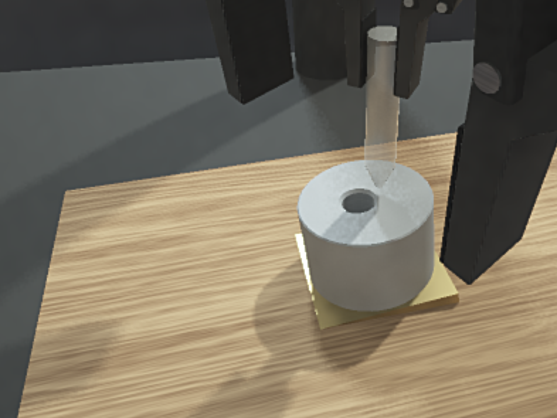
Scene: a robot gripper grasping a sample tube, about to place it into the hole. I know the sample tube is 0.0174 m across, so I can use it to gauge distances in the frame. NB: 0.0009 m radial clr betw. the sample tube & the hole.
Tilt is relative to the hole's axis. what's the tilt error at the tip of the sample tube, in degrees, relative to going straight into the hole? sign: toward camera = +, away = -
-3°
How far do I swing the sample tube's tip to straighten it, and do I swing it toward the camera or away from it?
3°, toward the camera
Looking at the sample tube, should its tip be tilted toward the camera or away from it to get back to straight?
toward
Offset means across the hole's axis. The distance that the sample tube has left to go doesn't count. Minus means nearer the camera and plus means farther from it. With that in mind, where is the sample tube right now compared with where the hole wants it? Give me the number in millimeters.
+6 mm
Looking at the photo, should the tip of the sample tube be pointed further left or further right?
It should be pointed further right.
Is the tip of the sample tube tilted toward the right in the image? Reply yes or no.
no
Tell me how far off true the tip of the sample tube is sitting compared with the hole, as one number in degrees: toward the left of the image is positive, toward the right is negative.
5°
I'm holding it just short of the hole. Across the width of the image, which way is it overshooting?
To the right.
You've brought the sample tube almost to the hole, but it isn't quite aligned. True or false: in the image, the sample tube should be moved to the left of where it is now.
True
